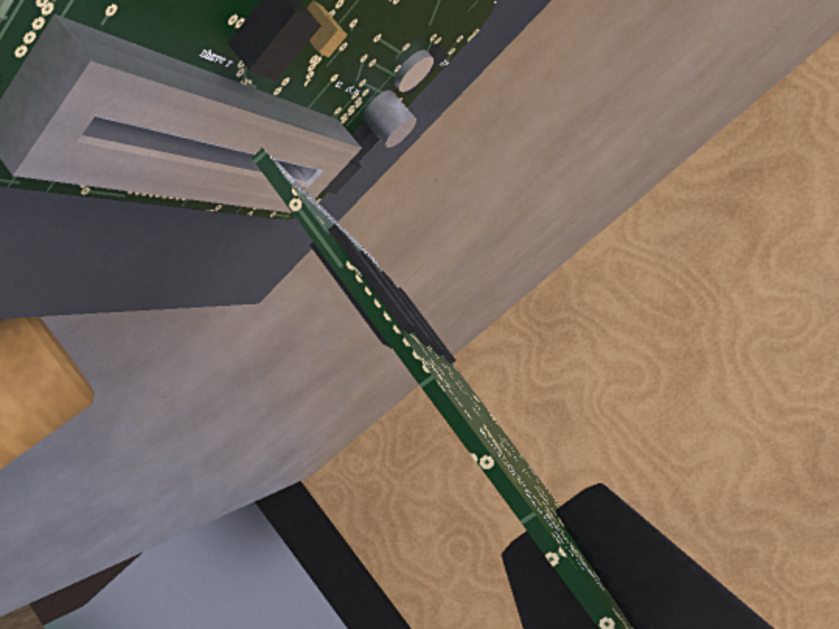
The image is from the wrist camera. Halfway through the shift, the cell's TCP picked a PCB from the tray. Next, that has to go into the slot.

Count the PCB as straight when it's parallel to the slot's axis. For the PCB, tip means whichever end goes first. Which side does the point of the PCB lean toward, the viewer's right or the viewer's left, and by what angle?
The viewer's right, 2°
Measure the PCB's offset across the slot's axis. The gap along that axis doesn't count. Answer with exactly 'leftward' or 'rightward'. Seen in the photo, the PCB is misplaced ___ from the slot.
rightward
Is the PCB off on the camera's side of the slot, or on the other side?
the camera's side
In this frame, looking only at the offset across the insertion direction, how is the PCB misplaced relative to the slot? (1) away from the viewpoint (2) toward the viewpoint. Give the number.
2
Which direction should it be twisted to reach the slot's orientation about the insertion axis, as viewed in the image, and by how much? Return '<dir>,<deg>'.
counterclockwise,14
